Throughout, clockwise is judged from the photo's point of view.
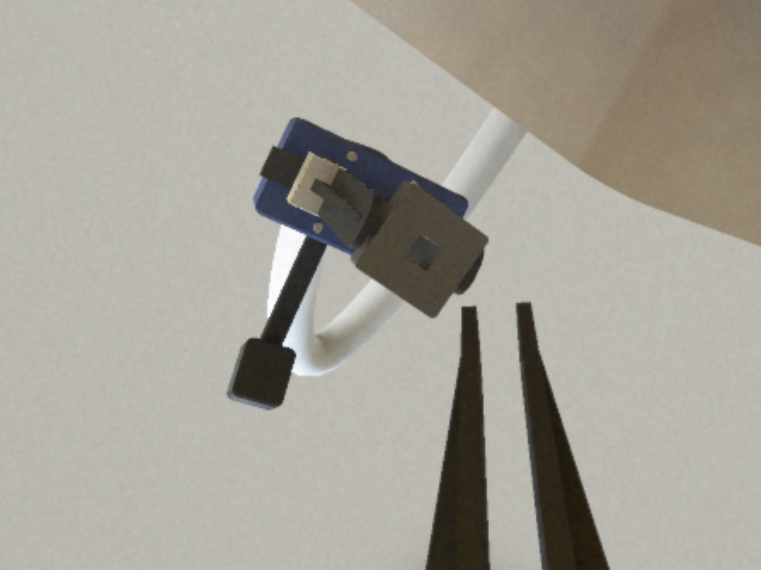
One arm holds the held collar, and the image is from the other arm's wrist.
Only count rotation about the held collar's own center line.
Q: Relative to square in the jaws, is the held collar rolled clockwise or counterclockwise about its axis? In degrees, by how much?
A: Clockwise, 10°
